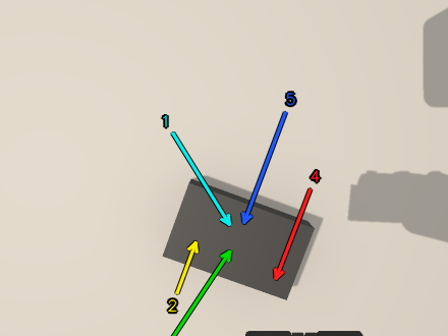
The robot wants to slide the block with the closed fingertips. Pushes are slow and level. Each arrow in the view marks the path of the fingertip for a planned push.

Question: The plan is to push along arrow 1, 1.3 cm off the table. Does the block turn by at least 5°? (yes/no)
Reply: yes
